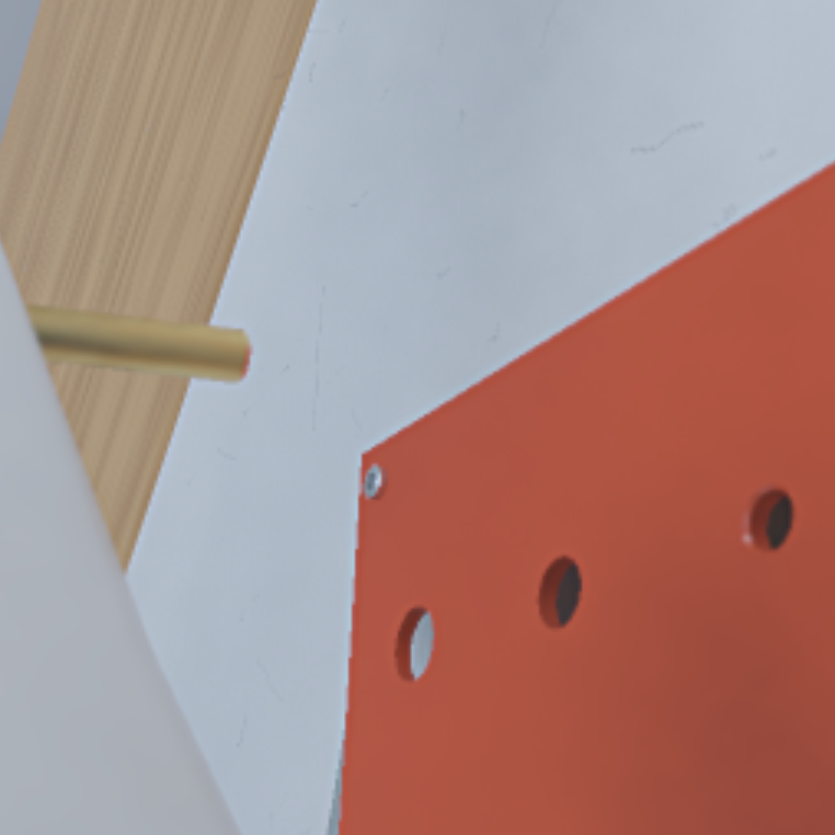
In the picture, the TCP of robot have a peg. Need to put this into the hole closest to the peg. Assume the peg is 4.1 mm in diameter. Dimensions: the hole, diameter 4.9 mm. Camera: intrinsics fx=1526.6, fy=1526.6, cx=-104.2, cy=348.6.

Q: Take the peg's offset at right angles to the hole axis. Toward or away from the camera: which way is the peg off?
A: Away from the camera
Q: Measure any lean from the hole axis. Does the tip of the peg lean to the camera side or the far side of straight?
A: It leans to the camera side, by 3.3°.
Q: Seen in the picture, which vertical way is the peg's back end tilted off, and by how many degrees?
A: Down, 6.8°
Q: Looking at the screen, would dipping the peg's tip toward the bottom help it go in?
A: Yes
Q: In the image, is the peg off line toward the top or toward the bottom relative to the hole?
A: Toward the top
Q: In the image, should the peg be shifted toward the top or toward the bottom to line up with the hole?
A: Toward the bottom
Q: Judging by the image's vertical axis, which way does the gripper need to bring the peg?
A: Down
